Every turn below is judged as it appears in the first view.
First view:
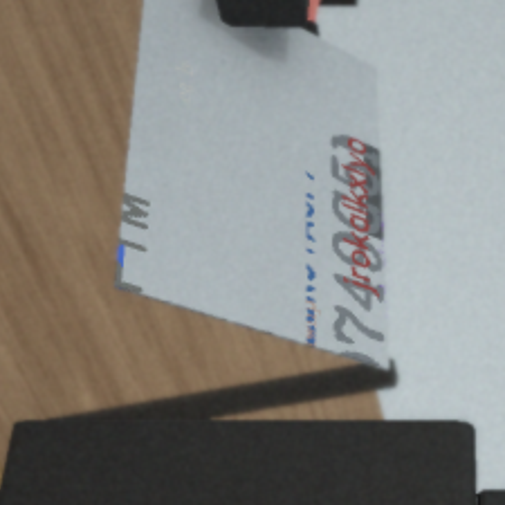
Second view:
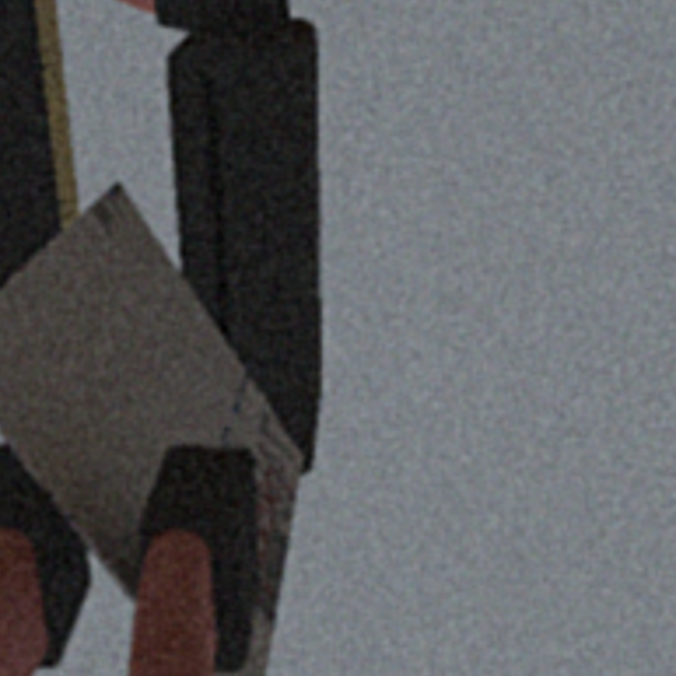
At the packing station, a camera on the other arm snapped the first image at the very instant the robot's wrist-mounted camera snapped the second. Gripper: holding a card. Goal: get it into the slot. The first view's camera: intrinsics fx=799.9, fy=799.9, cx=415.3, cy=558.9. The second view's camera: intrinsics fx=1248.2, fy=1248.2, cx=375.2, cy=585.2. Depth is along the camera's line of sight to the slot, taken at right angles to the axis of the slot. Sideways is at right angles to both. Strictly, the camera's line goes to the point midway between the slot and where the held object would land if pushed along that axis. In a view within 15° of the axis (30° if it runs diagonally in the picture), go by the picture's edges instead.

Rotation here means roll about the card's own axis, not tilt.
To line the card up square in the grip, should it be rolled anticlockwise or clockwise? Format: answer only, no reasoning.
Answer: anticlockwise
